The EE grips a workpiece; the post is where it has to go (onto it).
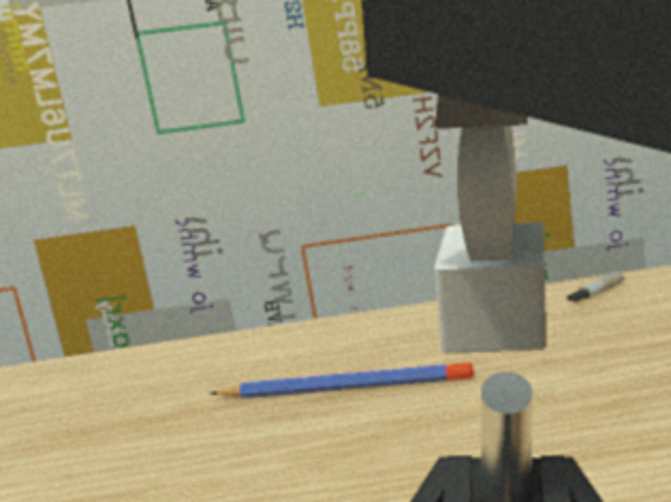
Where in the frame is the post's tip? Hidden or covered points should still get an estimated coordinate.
(506, 391)

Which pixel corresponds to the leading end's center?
(496, 324)

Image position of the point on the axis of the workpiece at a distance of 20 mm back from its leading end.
(487, 154)

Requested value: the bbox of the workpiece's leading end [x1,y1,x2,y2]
[440, 298, 547, 355]

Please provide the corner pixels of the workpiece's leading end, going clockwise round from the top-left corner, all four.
(452, 301), (546, 298), (547, 351), (440, 355)

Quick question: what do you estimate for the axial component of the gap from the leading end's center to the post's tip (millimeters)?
7.1 mm

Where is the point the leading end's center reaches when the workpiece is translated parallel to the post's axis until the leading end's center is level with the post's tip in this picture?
(496, 381)

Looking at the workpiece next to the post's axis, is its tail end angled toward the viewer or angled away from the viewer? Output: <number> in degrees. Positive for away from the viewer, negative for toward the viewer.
0

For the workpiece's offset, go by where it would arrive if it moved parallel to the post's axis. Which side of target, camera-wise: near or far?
Far.

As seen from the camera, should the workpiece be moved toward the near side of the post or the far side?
near

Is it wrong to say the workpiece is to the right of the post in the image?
Yes

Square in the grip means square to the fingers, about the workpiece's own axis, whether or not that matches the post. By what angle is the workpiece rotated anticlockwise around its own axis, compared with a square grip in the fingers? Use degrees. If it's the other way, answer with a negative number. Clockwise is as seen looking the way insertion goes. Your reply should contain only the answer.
25

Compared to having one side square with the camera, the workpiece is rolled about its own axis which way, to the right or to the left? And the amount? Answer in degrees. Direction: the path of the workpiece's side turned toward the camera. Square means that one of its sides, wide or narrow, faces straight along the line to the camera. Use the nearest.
left, 3 deg

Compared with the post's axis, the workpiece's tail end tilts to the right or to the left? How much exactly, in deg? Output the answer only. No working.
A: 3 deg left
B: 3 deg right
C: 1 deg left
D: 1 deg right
A

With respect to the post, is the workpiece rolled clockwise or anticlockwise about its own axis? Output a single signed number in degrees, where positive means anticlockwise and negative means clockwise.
-2

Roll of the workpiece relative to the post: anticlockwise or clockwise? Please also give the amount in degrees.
clockwise, 2 deg
